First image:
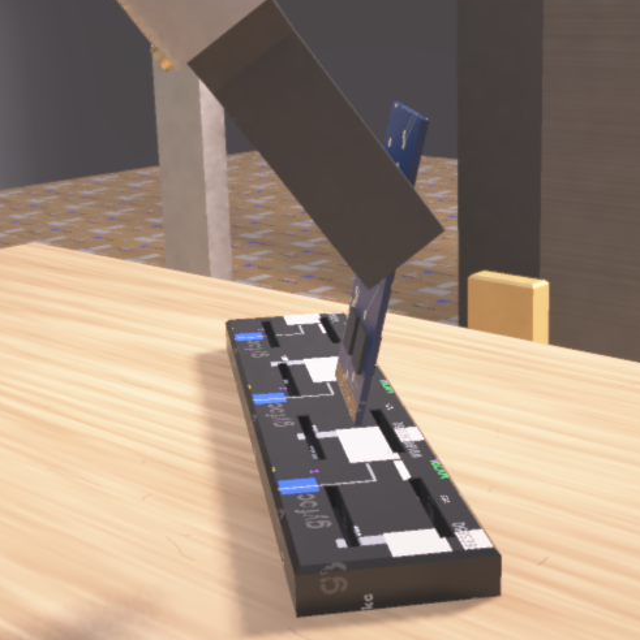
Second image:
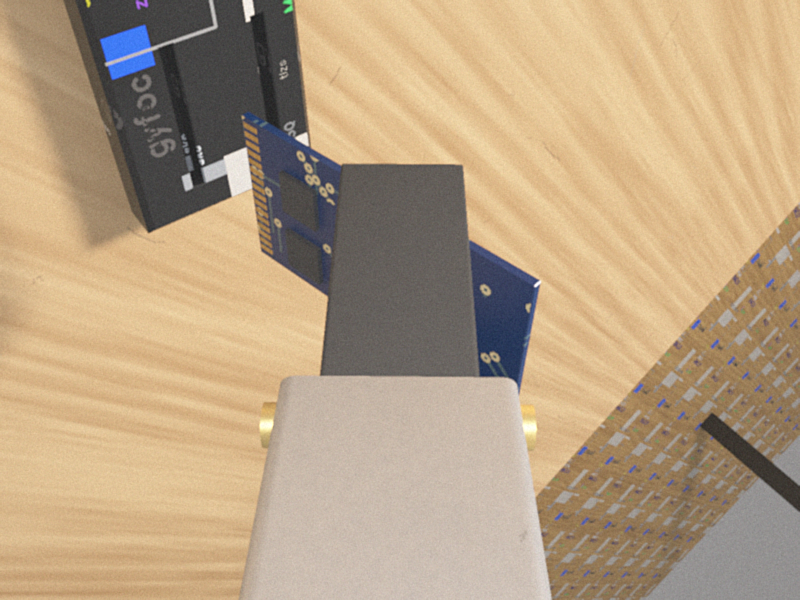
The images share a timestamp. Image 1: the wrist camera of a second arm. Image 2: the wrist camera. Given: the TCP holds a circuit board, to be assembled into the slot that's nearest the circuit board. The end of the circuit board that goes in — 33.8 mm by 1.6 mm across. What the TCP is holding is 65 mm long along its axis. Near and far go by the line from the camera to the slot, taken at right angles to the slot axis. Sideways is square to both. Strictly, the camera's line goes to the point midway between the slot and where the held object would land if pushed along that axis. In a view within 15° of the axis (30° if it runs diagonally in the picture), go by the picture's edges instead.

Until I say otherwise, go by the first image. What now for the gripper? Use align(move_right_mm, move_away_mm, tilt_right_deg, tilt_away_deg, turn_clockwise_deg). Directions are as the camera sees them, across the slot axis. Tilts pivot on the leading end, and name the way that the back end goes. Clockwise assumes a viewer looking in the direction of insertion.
align(-2.0, 0.4, -13, -1, -2)
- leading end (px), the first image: (346, 399)
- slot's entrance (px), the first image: (341, 514)
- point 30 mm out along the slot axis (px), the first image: (337, 388)
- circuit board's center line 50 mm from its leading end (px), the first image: (394, 179)
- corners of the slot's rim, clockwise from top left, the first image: (324, 485), (336, 484), (361, 545), (347, 546)
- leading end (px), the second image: (254, 186)
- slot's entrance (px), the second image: (183, 120)
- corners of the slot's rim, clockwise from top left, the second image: (158, 48), (172, 44), (205, 183), (193, 187)
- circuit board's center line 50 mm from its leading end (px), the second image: (452, 311)
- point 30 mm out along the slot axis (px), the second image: (251, 193)
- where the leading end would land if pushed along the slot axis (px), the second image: (192, 120)
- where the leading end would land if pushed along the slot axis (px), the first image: (350, 514)
